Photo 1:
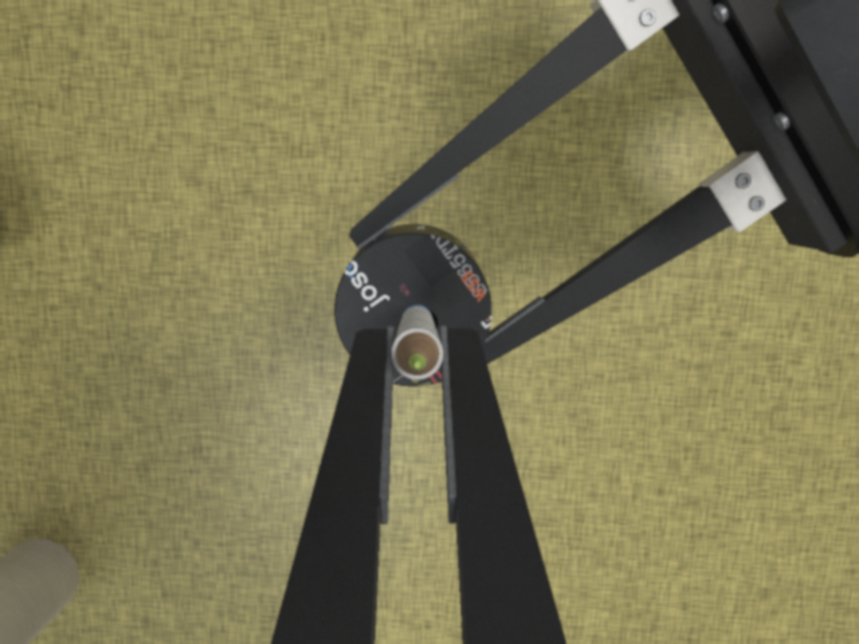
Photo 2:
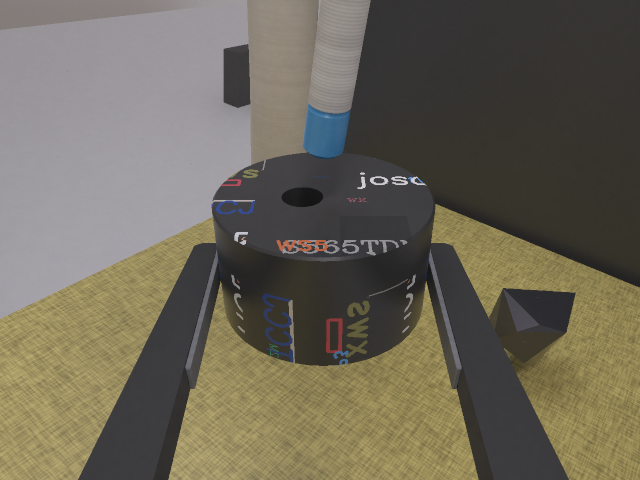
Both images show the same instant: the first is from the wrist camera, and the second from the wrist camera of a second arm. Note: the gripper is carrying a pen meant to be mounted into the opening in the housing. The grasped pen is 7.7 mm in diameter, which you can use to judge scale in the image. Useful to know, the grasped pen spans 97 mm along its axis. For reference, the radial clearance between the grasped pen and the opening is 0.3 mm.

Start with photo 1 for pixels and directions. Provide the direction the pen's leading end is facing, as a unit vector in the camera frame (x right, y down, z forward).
[-0.02, -0.08, 1.00]
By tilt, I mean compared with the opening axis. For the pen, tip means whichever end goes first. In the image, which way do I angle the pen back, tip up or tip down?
Tip up
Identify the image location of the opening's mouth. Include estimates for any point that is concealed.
(423, 323)
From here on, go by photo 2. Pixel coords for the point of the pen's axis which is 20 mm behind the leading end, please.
(338, 44)
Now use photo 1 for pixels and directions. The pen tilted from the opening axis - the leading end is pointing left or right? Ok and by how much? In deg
0°
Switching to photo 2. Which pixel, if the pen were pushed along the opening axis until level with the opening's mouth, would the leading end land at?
(322, 198)
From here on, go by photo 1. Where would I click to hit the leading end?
(417, 318)
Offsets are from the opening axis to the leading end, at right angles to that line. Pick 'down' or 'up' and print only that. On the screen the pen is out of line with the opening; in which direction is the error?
up
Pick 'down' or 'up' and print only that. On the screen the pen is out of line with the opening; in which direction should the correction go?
down
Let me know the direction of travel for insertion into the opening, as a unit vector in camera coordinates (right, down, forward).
[-0.02, -0.25, 0.97]
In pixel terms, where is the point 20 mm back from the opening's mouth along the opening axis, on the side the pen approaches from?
(423, 342)
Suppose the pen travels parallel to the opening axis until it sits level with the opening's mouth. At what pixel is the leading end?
(417, 310)
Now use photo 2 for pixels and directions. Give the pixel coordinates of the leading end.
(322, 151)
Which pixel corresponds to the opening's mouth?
(302, 196)
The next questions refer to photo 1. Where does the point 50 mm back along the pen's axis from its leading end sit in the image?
(417, 334)
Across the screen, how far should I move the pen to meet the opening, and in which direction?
1.7 mm to the right
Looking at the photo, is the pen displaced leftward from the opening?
Yes
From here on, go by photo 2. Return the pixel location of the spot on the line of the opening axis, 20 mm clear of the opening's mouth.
(300, 97)
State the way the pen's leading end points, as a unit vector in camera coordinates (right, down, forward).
[-0.14, 0.77, 0.63]
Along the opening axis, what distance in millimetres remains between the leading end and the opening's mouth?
10.0 mm
